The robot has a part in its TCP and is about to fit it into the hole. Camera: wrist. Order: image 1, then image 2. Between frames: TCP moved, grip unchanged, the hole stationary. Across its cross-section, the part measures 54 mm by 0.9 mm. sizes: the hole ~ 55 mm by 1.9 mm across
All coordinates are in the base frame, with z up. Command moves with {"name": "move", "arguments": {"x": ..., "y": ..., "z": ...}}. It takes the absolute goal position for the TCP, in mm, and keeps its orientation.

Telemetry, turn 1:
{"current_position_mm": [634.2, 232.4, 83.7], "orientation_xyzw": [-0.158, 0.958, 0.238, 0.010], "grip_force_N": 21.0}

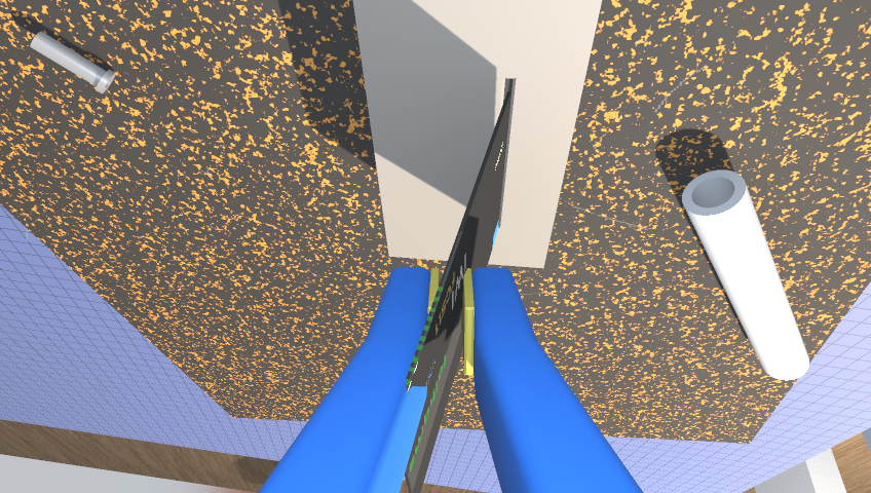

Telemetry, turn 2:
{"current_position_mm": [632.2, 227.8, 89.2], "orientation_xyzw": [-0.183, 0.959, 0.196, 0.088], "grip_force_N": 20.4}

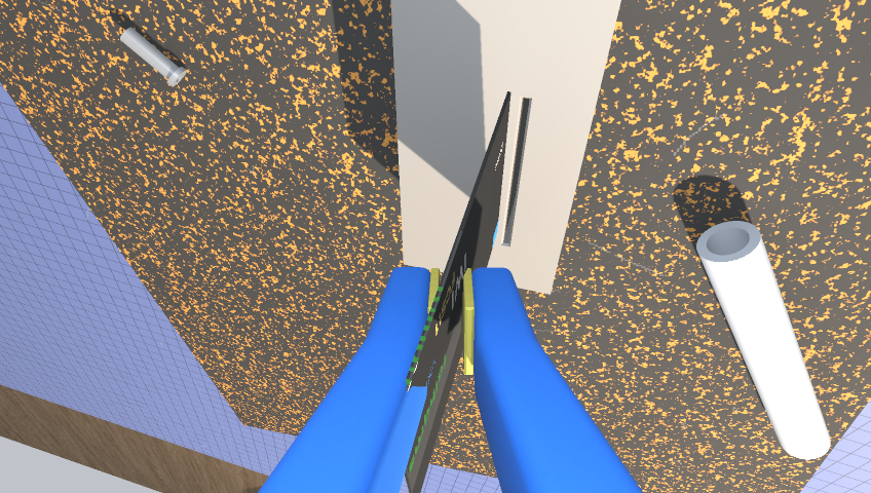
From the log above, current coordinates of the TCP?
[632.2, 227.8, 89.2]
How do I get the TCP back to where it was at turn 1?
{"name": "move", "arguments": {"x": 634.2, "y": 232.4, "z": 83.7}}
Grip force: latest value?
20.4 N
